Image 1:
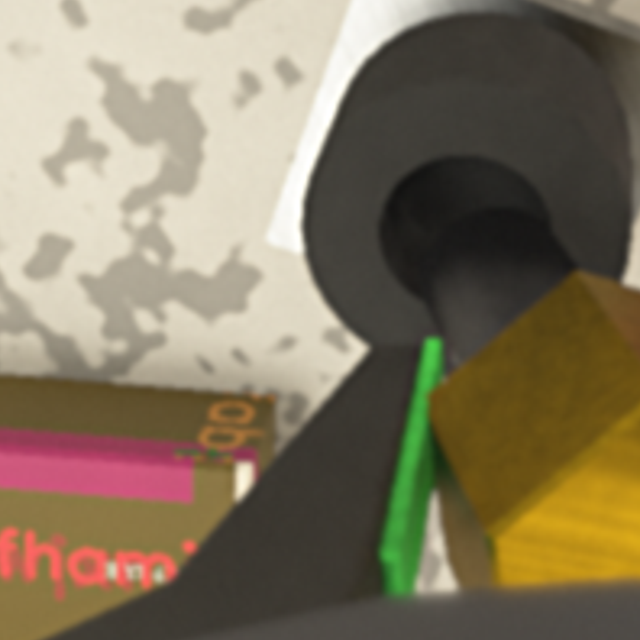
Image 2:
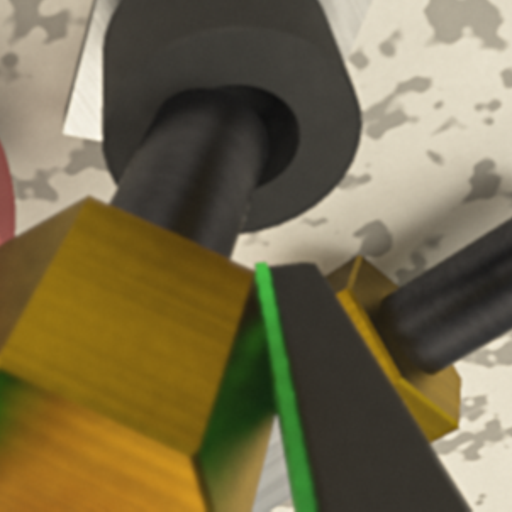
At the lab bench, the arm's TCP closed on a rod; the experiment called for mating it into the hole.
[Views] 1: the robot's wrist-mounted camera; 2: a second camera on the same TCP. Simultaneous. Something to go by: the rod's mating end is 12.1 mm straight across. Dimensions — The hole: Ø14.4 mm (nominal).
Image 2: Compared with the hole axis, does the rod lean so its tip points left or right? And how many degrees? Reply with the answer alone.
19 degrees right

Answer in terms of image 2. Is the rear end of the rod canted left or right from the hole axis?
left

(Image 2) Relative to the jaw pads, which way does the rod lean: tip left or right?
right

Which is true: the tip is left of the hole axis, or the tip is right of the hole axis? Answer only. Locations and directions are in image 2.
left

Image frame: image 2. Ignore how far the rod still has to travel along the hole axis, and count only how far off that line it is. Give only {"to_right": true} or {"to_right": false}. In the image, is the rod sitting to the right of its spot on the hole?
{"to_right": false}

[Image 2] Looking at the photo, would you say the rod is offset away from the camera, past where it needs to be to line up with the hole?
No

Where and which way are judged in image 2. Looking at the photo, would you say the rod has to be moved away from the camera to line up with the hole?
Yes
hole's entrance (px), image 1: [465, 235]
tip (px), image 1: [492, 274]
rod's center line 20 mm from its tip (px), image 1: [567, 394]
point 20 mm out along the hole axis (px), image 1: [443, 351]
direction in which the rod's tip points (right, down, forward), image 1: [-0.33, -0.39, 0.86]
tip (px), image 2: [209, 137]
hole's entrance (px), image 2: [231, 141]
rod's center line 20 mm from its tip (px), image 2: [151, 271]
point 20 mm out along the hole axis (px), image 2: [256, 275]
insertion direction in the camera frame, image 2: [0.00, -0.56, 0.83]
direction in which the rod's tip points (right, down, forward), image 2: [0.33, -0.55, 0.76]
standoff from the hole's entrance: 2.2 mm
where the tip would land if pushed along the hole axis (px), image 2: [208, 125]
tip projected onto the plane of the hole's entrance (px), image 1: [494, 262]

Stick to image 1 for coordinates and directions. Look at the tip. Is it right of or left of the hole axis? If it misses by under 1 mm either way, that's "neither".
right

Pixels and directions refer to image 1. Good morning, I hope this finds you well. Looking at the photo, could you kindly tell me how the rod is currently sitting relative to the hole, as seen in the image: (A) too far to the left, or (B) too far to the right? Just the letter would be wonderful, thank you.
B
